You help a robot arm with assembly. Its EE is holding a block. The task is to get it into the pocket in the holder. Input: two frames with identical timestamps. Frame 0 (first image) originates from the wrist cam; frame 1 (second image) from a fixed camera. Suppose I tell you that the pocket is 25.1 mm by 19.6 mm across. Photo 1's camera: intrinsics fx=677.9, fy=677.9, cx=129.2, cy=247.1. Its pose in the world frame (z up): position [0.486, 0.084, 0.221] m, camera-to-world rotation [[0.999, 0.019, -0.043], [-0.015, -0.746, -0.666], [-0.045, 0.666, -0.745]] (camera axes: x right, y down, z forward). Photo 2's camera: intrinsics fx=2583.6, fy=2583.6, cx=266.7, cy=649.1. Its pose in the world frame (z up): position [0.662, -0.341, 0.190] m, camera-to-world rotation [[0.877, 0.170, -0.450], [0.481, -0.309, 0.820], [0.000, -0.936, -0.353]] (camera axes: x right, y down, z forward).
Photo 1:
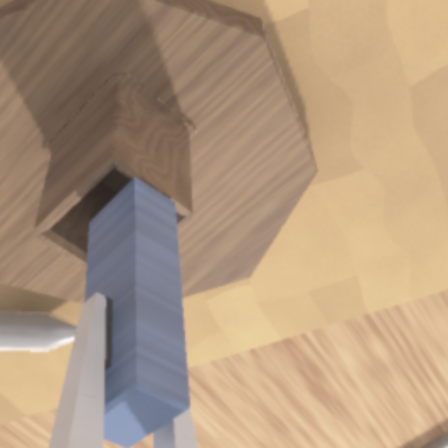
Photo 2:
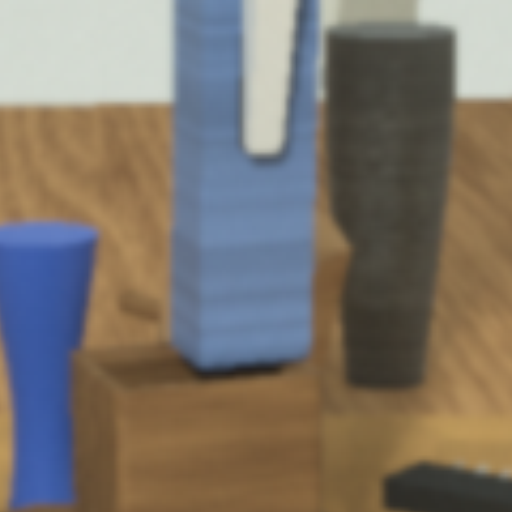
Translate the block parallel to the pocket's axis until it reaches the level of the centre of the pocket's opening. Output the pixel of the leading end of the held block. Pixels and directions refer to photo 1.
(131,209)

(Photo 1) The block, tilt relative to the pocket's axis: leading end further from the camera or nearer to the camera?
nearer

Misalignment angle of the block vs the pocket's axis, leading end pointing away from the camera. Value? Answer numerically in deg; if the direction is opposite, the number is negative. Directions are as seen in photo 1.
-2

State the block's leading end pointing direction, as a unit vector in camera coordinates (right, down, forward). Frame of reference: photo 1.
[0.00, -0.69, 0.72]

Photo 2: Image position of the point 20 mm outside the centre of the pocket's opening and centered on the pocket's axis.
(192,226)

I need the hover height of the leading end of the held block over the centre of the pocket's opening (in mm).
0.4 mm

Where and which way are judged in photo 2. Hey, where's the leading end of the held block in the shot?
(240,355)

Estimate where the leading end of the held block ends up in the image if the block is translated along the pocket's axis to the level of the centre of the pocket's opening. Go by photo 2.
(240,358)

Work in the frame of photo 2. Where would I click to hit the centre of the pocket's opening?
(194,361)

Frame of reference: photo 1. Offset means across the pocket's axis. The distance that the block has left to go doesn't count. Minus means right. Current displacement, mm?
-4.5 mm

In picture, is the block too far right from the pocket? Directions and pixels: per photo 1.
Yes

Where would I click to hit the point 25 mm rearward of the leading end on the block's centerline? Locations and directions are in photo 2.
(243,188)

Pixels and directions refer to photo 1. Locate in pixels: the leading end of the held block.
(131,210)

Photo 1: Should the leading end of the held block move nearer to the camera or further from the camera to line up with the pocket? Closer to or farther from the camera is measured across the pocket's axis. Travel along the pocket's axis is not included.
further

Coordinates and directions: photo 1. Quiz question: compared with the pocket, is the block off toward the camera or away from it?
Toward it

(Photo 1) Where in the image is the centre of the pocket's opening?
(111,225)

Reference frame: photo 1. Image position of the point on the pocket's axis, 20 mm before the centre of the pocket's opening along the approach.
(105,283)

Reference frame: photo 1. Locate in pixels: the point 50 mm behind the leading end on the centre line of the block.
(132,389)

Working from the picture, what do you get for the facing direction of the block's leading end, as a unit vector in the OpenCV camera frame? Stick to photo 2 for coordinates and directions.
[-0.02, 0.92, 0.40]

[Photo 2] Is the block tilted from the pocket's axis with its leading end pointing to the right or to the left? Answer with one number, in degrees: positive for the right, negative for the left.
-1
